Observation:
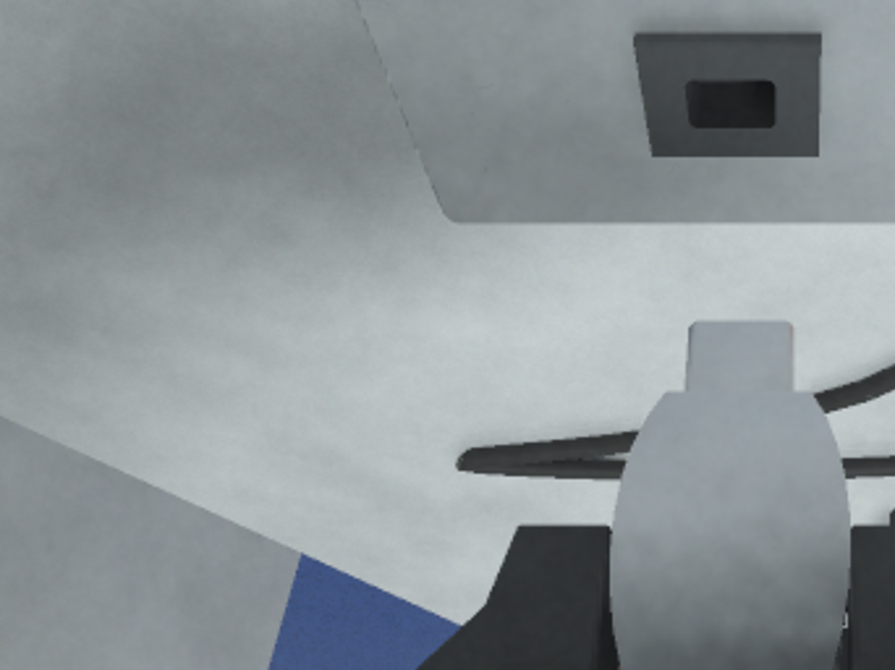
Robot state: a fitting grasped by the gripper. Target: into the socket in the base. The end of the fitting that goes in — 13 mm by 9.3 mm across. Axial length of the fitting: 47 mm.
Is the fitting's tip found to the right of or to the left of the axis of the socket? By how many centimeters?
0.30 cm right

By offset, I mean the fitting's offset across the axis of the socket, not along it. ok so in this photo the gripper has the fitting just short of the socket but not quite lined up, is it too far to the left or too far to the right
too far to the right

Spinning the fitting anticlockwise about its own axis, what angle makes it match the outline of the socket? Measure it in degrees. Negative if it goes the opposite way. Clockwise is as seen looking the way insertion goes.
0

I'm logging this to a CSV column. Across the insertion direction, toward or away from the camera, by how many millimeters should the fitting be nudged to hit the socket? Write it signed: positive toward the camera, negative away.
-4.1

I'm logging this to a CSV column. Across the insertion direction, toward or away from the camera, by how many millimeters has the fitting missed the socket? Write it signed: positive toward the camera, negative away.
4.1

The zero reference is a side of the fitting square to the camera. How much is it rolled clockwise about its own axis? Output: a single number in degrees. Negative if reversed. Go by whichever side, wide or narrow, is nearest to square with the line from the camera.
-4
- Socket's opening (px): (731, 104)
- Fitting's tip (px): (743, 341)
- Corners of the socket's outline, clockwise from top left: (683, 79), (775, 79), (776, 128), (689, 128)
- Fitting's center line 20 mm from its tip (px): (737, 486)
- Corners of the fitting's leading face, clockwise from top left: (690, 320), (792, 320), (792, 360), (696, 360)
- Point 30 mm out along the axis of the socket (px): (723, 257)
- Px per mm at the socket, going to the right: 6.5
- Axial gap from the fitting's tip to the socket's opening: 4.64 cm
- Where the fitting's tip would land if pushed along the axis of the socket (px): (752, 85)
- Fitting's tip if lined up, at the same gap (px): (718, 358)
